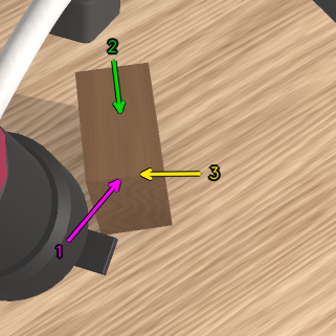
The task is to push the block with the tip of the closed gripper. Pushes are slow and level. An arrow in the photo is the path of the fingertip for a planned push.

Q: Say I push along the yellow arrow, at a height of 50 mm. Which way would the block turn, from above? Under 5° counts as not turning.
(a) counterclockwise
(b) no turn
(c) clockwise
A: c
